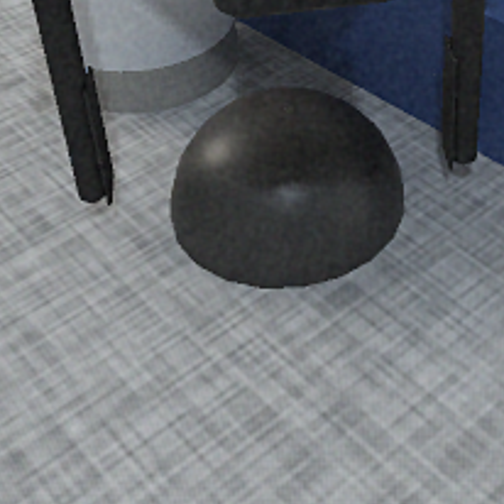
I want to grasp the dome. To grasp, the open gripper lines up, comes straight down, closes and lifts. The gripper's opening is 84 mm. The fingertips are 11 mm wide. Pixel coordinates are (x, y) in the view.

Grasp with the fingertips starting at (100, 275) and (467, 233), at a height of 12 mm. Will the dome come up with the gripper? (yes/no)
no
